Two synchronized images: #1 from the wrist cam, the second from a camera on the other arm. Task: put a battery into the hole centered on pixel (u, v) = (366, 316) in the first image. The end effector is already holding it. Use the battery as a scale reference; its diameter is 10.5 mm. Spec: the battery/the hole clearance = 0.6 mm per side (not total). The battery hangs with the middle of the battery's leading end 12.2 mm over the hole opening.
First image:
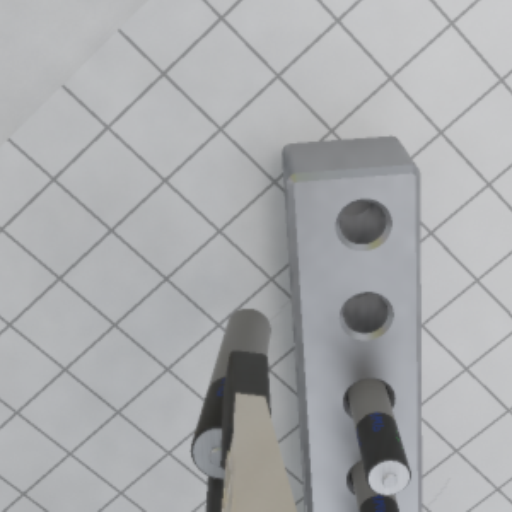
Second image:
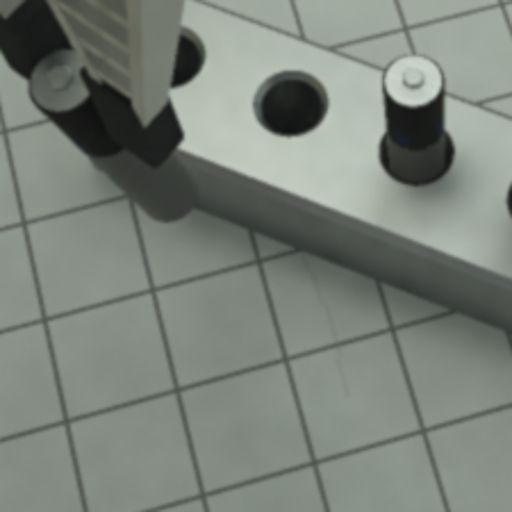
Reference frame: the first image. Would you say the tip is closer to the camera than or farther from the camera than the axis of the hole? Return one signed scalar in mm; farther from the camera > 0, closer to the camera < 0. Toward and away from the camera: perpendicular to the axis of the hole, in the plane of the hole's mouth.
-10

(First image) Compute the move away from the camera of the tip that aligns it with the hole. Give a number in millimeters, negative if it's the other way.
10

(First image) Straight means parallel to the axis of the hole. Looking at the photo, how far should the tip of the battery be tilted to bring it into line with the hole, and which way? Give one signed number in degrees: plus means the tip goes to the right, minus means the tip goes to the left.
-6°

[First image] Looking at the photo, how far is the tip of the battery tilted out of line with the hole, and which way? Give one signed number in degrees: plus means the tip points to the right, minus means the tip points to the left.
6°

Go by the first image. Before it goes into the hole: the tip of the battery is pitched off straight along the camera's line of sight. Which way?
Away from the lens

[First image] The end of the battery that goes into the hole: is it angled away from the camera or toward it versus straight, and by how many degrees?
Away from the camera, 7°

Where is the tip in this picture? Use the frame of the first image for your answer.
(249, 328)

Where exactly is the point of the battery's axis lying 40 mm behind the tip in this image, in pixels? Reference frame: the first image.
(223, 438)

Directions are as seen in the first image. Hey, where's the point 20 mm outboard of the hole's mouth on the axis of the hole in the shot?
(381, 366)

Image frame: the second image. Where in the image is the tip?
(170, 194)

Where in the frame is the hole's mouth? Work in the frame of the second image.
(290, 103)

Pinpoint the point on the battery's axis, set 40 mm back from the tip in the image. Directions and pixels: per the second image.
(74, 92)

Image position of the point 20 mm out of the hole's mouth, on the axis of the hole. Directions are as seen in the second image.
(278, 46)

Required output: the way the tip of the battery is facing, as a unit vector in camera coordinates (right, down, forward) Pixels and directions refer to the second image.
[0.13, 0.28, 0.95]

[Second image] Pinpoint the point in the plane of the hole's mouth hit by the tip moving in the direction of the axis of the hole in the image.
(183, 223)

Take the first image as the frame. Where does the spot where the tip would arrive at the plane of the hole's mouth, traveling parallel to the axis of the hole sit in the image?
(248, 300)
